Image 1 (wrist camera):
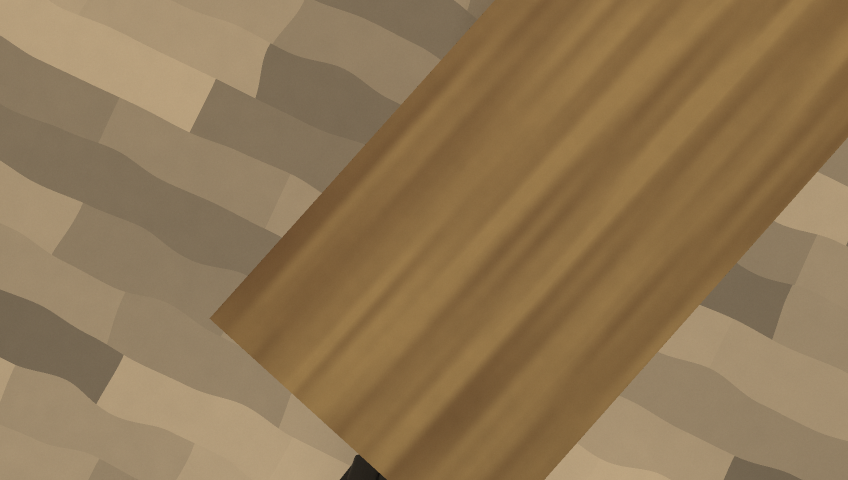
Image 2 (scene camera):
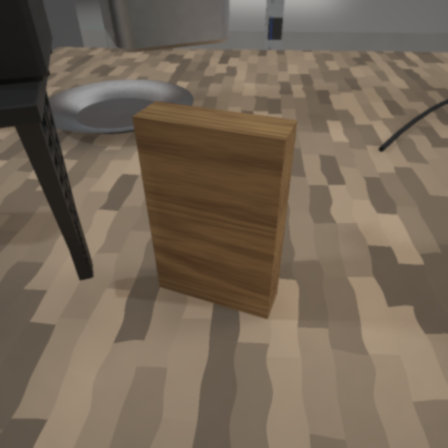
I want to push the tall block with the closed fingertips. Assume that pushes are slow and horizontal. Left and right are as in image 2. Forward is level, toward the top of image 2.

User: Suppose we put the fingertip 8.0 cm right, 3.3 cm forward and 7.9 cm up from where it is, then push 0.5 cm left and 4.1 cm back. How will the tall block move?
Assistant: It starts to tip over.
